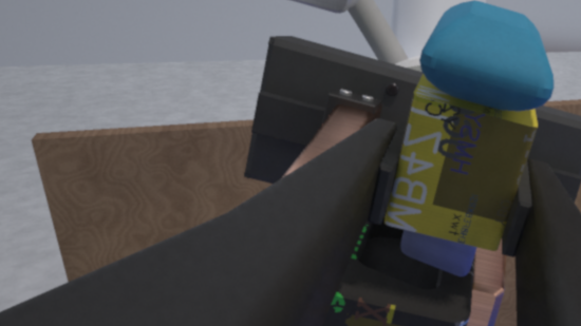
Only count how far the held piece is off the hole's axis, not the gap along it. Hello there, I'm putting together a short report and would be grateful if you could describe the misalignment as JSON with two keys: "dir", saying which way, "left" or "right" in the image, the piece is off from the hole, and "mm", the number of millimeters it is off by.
{"dir": "right", "mm": 6}
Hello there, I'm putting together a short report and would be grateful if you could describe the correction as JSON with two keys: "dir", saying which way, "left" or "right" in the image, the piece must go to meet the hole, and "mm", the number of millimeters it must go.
{"dir": "left", "mm": 6}
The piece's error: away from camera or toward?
Toward the camera.
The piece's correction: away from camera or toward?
Away from the camera.
